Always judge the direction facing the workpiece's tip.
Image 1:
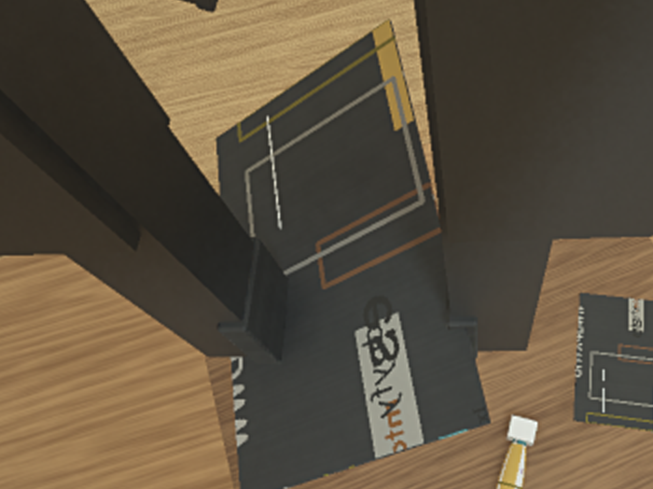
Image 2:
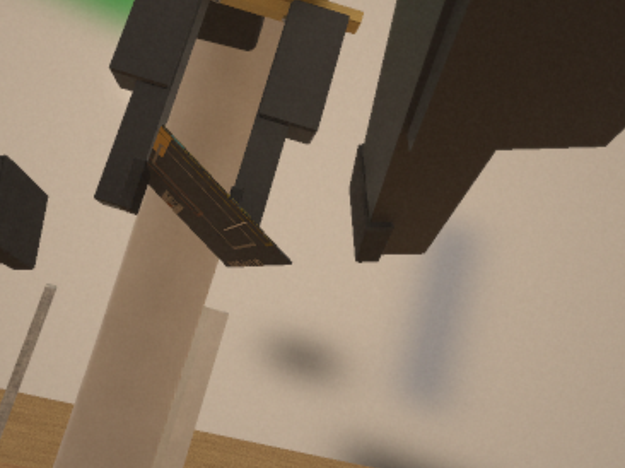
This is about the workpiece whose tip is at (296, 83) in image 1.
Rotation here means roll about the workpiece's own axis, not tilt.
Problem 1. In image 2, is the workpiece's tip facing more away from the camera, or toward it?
Toward

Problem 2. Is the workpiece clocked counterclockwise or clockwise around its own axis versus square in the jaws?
Clockwise

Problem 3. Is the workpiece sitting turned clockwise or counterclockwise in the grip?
Clockwise
